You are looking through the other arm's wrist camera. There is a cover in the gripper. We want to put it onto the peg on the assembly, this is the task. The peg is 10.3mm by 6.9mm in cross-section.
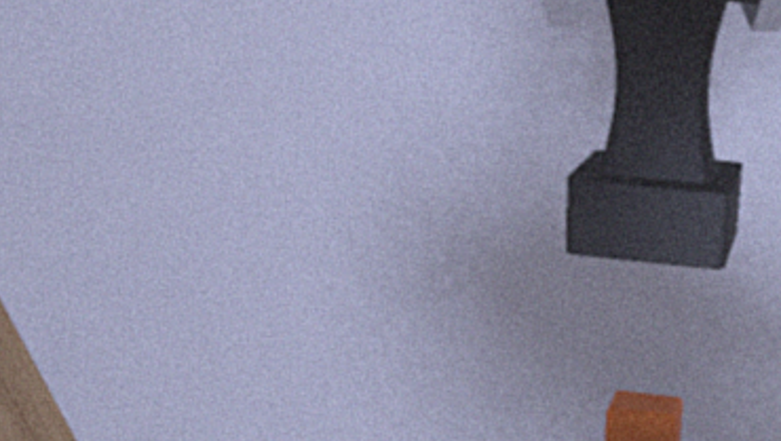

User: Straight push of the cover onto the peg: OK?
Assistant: Yes. It's lined up and straight, so slide it straight on.

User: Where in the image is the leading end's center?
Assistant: (654, 242)

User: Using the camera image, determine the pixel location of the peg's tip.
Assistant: (645, 401)

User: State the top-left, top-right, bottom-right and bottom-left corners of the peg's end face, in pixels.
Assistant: (619, 389), (678, 396), (672, 414), (611, 406)

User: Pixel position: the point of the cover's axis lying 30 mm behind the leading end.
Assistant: (666, 19)

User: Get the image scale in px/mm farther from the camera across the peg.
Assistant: 3.1

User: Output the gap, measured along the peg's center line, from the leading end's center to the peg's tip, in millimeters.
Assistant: 25 mm

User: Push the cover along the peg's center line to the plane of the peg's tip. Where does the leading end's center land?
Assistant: (646, 401)

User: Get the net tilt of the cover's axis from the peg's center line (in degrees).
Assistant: 0 degrees
